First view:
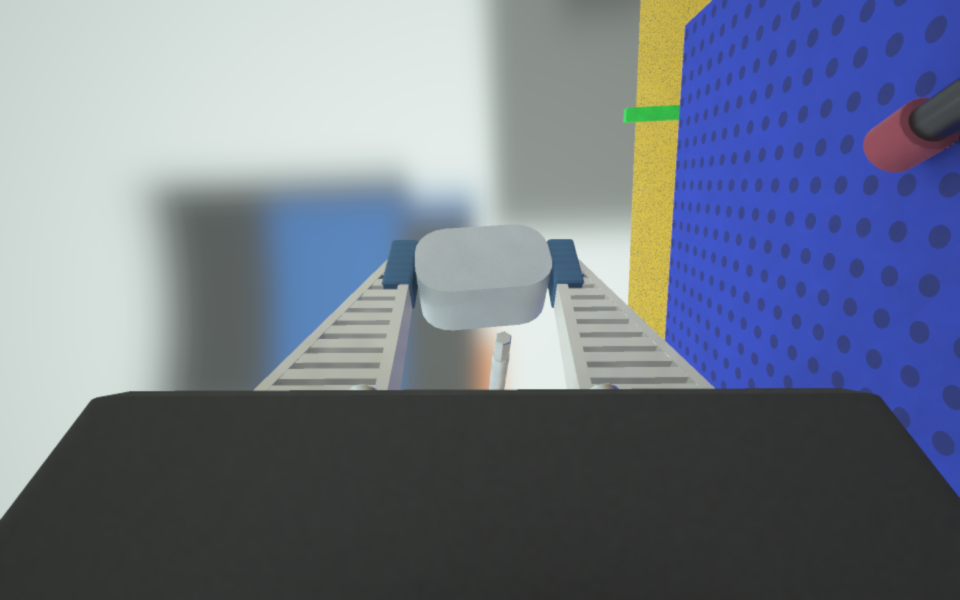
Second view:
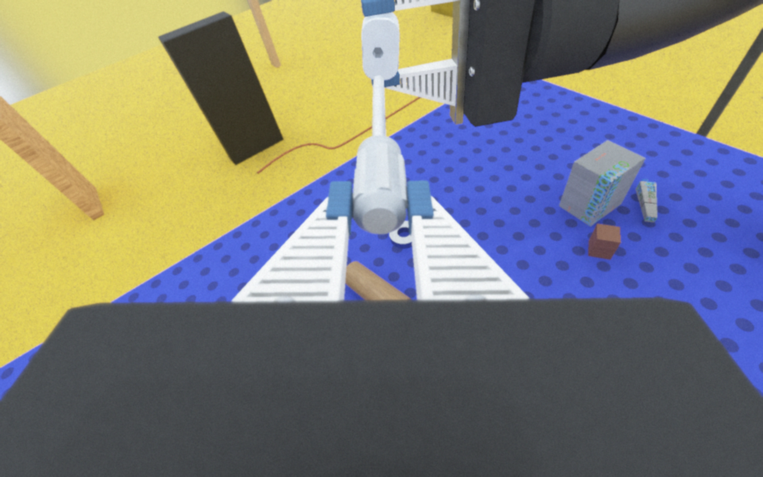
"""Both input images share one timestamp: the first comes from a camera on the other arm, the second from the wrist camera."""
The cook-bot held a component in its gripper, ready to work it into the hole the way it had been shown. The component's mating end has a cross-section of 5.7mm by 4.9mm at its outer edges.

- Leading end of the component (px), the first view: [503, 337]
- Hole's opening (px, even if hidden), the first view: [484, 292]
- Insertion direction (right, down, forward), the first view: [0.01, -0.62, -0.79]
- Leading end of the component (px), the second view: [378, 80]
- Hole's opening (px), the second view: [377, 52]
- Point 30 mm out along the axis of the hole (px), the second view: [377, 73]
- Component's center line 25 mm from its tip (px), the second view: [378, 99]
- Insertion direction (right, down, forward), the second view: [0.01, -0.72, 0.70]
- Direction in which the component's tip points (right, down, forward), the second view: [-0.01, -0.70, 0.72]
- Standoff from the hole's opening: 22.3 mm
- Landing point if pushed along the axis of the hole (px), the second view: [378, 64]
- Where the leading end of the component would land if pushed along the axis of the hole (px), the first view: [507, 292]

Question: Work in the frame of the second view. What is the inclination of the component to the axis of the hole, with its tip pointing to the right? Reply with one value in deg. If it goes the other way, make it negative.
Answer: -1

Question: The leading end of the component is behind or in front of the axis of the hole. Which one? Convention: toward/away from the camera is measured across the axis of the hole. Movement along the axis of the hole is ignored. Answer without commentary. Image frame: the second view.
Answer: Behind

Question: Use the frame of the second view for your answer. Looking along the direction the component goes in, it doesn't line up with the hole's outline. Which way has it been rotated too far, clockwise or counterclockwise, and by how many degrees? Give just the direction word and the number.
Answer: counterclockwise 12

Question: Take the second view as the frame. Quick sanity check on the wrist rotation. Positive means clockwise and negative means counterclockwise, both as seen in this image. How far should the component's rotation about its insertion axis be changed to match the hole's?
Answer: 12°

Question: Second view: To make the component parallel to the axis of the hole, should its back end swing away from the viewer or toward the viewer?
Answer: Away

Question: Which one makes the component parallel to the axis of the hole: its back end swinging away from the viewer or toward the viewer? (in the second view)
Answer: Away

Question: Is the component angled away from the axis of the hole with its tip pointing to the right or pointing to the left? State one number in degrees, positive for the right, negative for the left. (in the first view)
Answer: 1
